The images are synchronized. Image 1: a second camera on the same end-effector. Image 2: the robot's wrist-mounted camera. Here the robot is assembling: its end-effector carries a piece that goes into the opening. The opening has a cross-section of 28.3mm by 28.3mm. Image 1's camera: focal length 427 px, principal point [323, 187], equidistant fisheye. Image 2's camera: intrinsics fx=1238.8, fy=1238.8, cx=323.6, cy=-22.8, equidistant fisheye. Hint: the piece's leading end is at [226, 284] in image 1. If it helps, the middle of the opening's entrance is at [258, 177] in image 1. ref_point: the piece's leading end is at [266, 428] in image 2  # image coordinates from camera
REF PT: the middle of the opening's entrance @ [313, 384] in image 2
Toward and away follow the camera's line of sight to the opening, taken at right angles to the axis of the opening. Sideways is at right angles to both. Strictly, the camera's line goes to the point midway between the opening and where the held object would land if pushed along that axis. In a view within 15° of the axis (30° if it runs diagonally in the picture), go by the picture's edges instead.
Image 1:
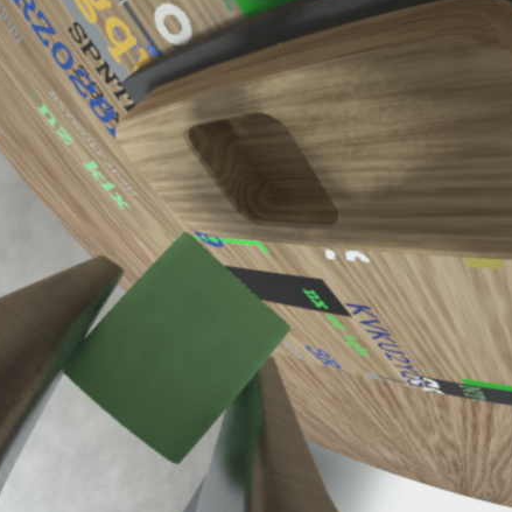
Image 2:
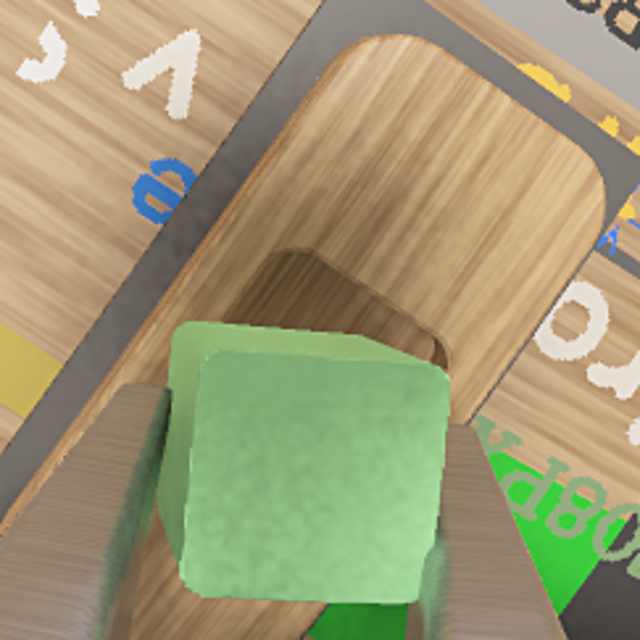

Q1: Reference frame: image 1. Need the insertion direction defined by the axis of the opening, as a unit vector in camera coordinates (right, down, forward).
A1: [0.43, -0.70, 0.57]

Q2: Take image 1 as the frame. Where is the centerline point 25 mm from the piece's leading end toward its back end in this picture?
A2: [135, 388]

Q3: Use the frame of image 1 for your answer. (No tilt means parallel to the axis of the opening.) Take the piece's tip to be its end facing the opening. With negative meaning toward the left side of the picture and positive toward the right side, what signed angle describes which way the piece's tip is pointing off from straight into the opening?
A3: +7°

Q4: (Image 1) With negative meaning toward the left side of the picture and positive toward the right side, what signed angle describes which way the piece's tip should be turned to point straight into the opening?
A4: -7°

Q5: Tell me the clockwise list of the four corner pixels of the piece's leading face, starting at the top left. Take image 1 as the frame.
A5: [185, 228], [295, 330], [256, 323], [174, 247]

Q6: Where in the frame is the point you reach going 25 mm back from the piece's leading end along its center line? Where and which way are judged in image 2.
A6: [309, 473]

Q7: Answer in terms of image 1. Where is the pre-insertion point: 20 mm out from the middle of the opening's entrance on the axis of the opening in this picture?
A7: [201, 254]

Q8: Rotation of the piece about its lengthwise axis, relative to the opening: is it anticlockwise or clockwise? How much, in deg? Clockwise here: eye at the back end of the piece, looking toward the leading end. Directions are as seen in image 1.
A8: anticlockwise, 29°

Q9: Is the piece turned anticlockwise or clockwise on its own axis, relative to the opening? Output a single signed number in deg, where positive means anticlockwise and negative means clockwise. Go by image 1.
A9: 29

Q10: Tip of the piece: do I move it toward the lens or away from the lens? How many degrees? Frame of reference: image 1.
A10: Away from the lens, 8°

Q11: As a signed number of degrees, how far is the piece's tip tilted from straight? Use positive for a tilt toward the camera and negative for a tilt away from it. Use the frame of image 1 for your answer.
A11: +8°

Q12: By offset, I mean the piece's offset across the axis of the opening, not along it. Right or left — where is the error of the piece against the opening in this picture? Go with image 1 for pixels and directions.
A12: Right

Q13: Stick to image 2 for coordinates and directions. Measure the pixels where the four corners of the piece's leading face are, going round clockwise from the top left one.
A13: [173, 318], [376, 336], [357, 531], [154, 519]

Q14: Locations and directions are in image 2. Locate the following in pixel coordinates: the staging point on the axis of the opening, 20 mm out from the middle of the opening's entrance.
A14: [325, 431]

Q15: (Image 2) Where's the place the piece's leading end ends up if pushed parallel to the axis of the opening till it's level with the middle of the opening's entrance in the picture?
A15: [261, 378]

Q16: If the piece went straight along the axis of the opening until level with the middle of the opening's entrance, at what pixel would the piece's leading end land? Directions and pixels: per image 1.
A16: [283, 198]
